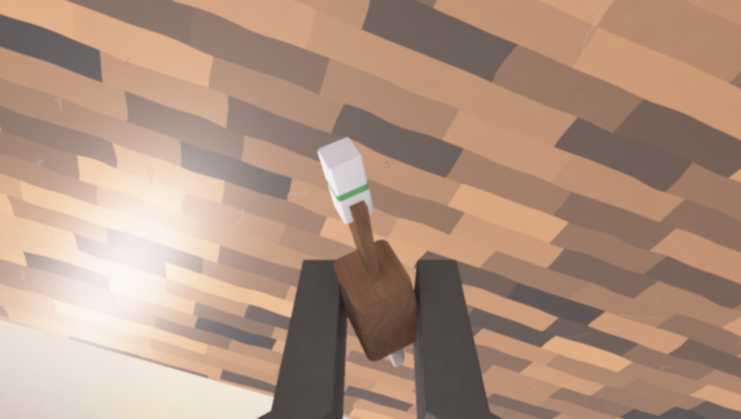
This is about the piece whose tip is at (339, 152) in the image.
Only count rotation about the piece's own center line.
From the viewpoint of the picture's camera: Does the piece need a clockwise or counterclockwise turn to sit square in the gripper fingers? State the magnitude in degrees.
Clockwise, 25°
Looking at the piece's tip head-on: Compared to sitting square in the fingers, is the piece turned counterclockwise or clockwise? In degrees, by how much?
Counterclockwise, 25°
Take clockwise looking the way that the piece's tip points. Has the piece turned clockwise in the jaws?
Yes
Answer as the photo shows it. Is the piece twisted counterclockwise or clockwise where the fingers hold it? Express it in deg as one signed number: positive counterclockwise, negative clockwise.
+25
